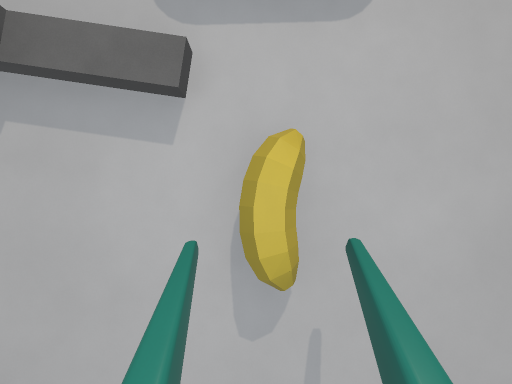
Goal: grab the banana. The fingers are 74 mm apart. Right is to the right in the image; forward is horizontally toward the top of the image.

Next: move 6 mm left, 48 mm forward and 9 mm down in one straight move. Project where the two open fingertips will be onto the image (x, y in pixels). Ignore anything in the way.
(191, 152) and (329, 150)

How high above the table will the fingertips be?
21 mm

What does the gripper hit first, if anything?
Nothing

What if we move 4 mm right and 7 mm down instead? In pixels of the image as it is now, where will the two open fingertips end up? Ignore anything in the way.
(208, 243) and (349, 241)
